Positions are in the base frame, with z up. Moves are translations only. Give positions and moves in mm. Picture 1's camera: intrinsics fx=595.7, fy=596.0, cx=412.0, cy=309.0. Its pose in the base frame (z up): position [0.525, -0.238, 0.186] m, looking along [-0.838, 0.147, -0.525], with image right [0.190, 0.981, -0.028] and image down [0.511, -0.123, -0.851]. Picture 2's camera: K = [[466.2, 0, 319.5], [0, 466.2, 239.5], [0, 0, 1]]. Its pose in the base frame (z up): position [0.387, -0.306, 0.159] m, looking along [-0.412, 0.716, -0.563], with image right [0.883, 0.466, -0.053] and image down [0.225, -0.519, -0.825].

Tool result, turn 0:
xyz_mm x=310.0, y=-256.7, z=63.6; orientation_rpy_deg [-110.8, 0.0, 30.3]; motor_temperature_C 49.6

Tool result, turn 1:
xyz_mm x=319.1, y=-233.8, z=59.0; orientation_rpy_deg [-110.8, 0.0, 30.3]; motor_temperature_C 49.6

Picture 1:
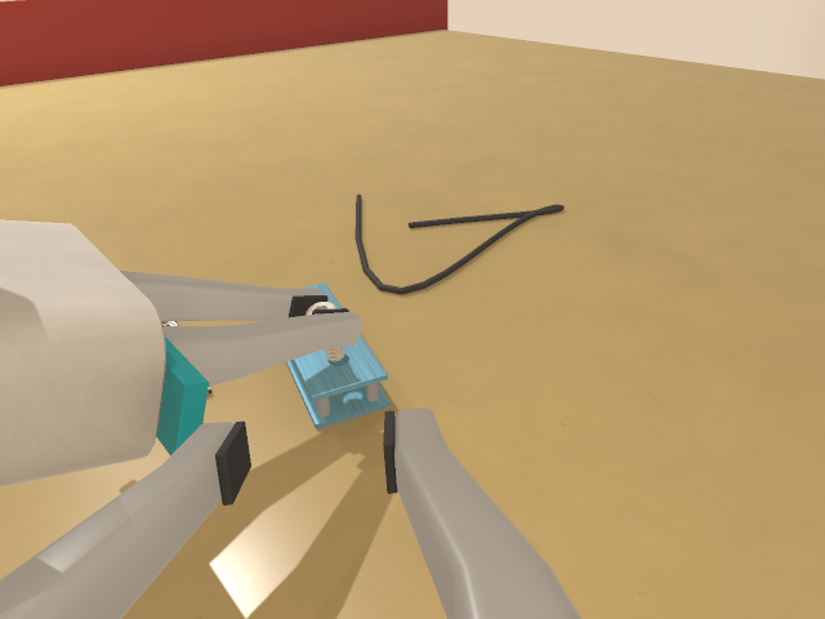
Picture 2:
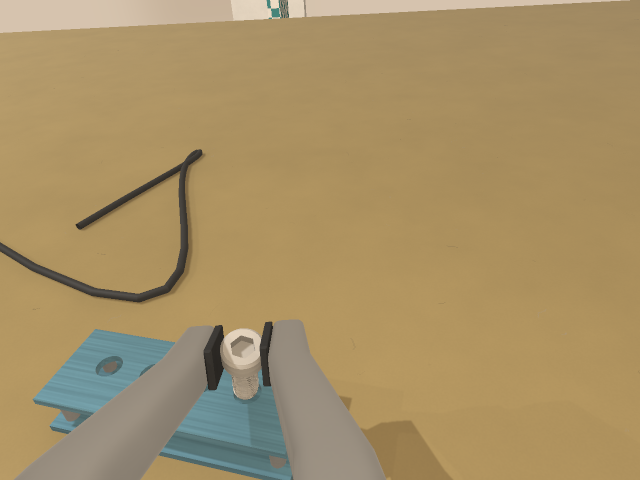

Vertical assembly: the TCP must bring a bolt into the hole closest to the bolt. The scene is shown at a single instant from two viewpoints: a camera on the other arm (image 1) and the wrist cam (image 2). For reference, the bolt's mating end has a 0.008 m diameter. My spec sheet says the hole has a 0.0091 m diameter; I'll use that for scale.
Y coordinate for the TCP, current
-233.8 mm
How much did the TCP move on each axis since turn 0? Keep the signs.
x=9.1, y=22.9, z=-4.6
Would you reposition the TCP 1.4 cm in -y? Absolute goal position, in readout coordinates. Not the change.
x=319.1, y=-247.8, z=59.0
